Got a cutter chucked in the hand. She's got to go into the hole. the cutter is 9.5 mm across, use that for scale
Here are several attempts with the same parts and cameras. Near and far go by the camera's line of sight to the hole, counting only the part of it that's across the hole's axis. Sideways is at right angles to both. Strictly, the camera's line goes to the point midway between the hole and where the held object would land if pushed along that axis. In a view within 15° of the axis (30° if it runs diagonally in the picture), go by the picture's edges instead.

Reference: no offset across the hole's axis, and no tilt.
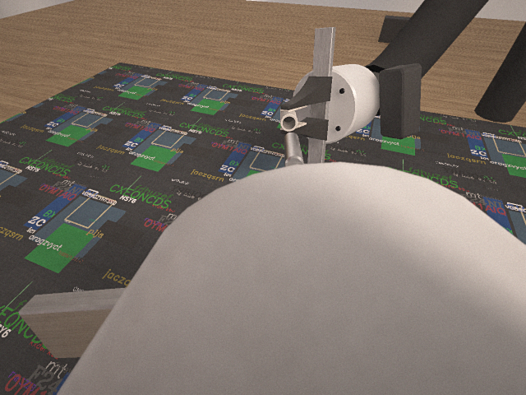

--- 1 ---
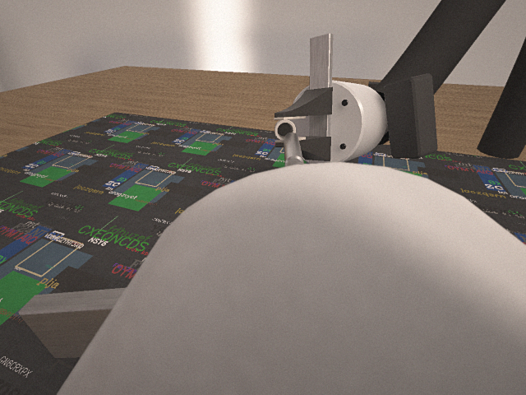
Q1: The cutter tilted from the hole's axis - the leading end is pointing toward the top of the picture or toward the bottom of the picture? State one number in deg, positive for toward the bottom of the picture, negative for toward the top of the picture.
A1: -12
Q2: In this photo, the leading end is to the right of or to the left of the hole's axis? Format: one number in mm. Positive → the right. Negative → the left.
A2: 4
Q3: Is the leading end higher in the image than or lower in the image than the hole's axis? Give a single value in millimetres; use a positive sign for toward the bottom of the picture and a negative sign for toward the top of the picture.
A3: 5

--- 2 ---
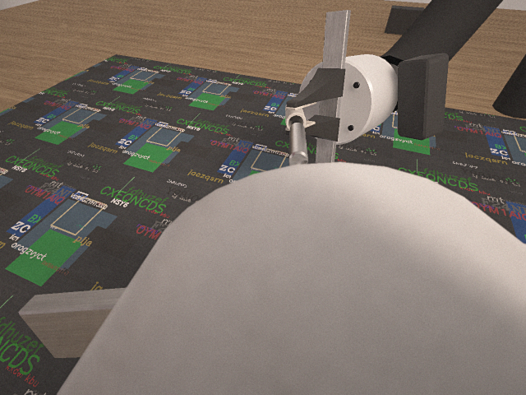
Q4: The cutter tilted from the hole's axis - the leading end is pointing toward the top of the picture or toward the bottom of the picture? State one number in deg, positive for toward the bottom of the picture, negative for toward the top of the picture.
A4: -4
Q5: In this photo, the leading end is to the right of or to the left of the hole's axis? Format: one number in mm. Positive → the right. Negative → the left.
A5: 0
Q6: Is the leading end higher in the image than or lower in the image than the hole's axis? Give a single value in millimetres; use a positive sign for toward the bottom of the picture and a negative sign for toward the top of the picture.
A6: 0

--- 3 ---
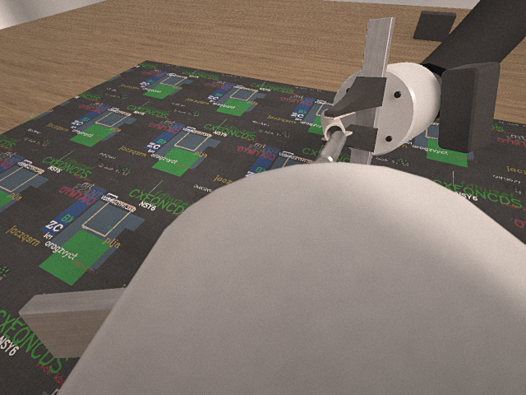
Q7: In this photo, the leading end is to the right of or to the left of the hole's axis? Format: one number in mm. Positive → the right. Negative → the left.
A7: 1

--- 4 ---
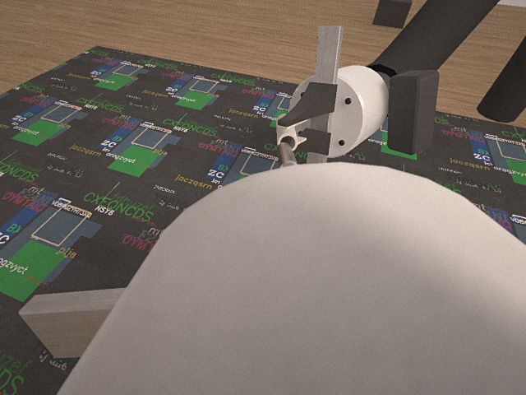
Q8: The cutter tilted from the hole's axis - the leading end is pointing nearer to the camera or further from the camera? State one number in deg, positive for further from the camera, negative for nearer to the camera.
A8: 8
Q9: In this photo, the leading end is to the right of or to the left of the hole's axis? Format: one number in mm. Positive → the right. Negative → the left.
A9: -3
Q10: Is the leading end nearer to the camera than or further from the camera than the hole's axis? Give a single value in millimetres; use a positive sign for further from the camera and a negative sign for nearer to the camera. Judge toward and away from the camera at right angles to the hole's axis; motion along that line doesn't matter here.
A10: 1

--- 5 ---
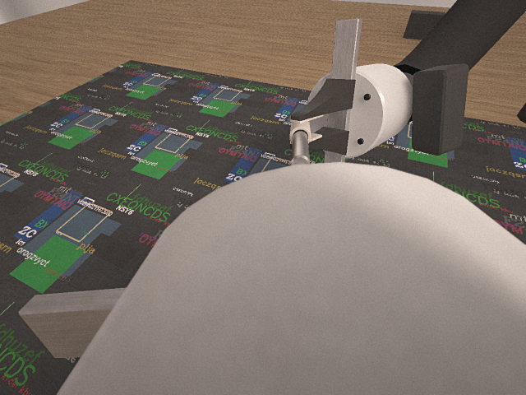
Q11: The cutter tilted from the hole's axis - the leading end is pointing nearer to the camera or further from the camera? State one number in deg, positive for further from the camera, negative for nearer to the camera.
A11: 0
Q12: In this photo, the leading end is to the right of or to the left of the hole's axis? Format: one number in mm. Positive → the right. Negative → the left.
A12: 0
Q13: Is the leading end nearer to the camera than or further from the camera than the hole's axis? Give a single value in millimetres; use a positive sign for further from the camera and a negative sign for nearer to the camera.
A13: 0
